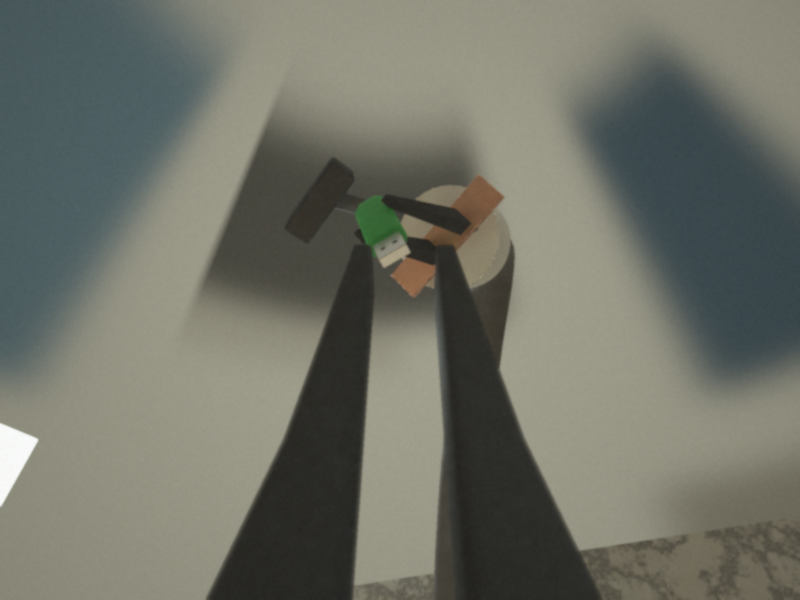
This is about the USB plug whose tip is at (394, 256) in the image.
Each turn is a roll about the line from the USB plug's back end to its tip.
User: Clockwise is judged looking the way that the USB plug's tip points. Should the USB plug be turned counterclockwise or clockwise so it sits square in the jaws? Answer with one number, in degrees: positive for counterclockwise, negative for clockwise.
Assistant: -22
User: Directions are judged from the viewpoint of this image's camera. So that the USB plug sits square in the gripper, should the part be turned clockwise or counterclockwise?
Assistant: Counterclockwise
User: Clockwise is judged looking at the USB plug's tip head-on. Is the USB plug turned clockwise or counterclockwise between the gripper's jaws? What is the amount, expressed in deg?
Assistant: 22° clockwise
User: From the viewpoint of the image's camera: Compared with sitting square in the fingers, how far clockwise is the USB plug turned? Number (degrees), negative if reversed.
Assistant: +22
